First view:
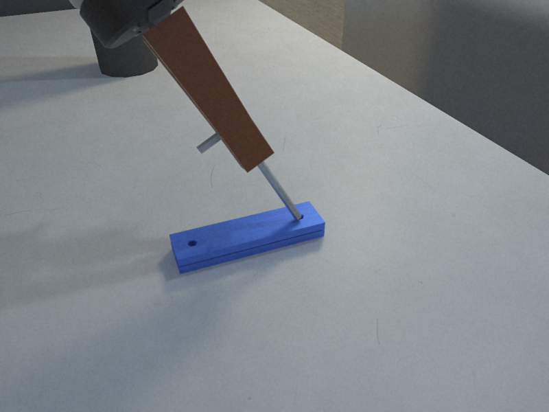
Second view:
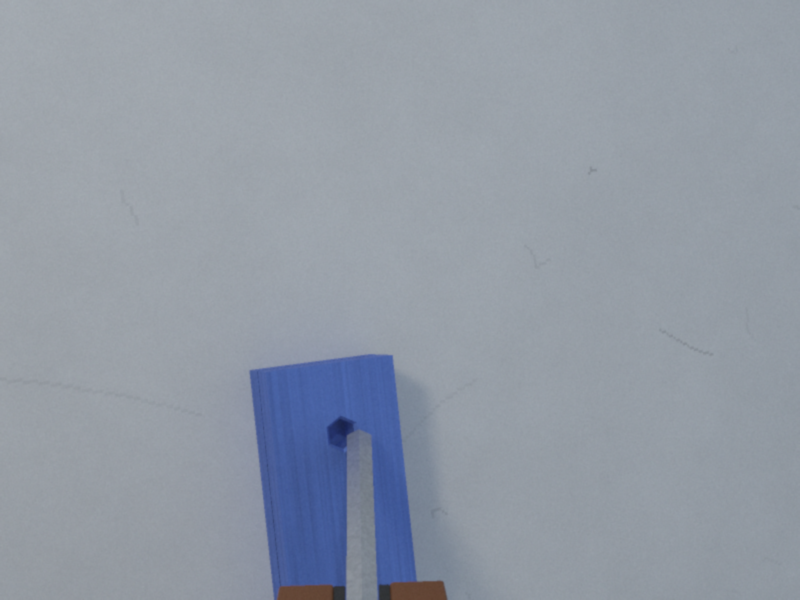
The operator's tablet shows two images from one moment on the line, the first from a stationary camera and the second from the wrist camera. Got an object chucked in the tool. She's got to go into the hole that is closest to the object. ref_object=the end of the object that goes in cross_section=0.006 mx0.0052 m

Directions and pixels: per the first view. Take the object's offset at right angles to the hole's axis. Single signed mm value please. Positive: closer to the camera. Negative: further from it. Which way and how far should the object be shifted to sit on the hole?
-3.5
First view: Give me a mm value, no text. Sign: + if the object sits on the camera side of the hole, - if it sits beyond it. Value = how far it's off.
3.5
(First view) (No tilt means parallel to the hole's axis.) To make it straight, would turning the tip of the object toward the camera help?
No
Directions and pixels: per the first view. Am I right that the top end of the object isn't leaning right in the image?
Yes
